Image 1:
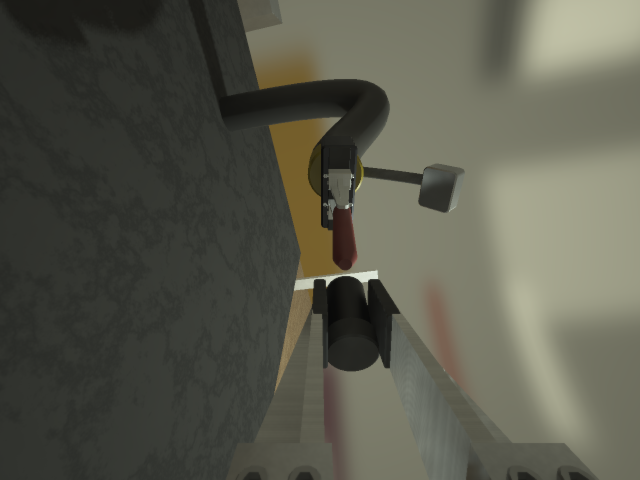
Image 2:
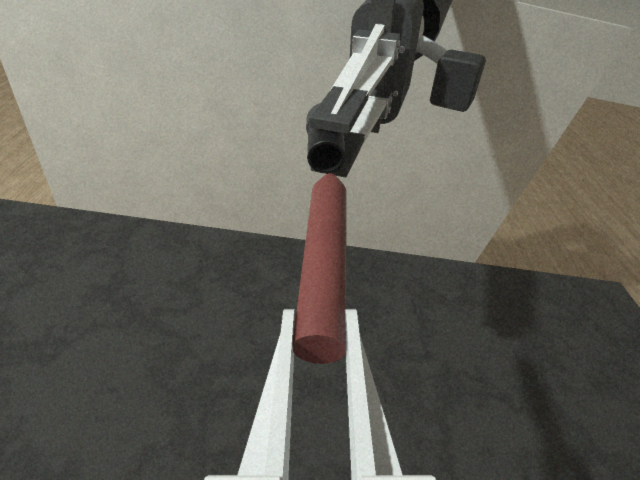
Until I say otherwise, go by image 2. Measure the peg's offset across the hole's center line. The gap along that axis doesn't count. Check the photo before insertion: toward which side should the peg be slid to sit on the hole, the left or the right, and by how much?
The left, 1.7 mm

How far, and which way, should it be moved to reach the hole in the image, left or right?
1.7 mm left

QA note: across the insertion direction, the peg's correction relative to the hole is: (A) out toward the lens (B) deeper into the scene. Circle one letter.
B

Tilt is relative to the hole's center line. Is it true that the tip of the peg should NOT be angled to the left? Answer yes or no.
no

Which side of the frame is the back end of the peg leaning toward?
Left

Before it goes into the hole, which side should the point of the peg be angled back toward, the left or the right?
It should be angled back toward the left.

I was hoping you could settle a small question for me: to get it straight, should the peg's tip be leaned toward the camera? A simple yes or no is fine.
Yes

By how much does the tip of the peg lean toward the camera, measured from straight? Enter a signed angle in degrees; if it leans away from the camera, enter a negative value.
-3°

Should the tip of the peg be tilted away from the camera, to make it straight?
No
